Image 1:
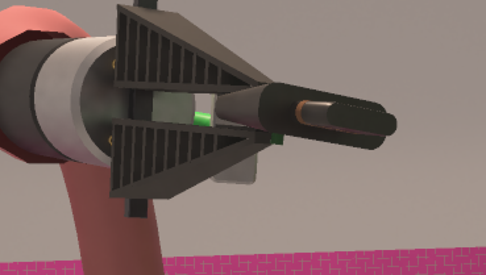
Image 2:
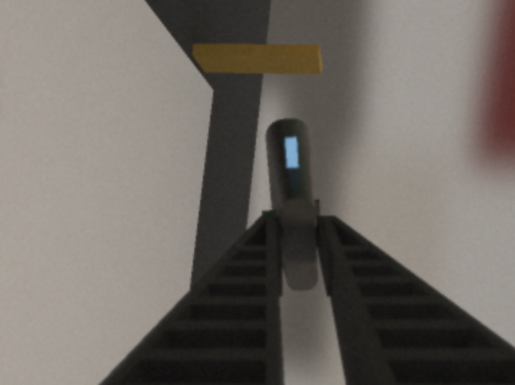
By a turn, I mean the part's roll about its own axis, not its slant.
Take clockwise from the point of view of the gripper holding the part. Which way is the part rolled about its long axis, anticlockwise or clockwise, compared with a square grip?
Anticlockwise
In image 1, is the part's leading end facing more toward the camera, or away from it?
Toward
